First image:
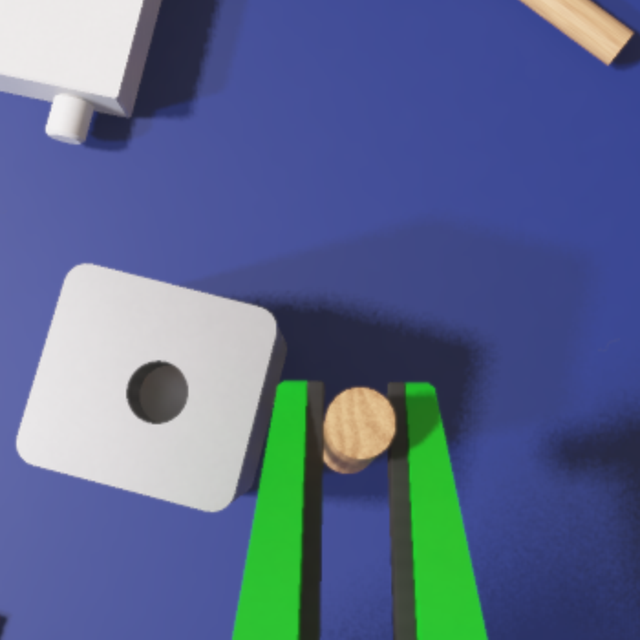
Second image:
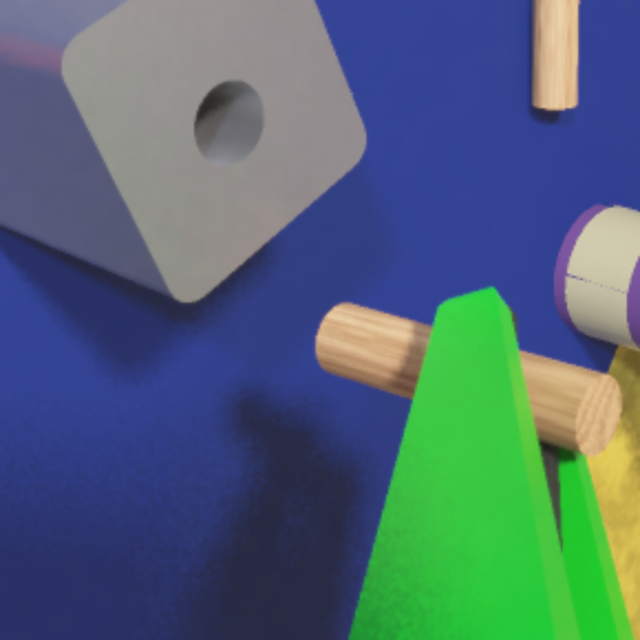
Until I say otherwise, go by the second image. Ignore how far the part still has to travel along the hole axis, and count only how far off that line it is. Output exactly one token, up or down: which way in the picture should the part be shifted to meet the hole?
up
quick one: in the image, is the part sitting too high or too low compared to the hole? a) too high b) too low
b
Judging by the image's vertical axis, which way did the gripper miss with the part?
Down
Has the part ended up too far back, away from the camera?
Yes
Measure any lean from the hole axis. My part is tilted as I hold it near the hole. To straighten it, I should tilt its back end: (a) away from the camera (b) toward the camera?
b
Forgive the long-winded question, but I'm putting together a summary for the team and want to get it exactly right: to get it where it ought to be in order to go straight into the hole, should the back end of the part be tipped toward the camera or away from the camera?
Toward
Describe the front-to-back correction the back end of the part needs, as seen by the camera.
Leaning toward the camera
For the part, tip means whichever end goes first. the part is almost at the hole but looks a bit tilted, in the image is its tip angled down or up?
its tip is angled down.
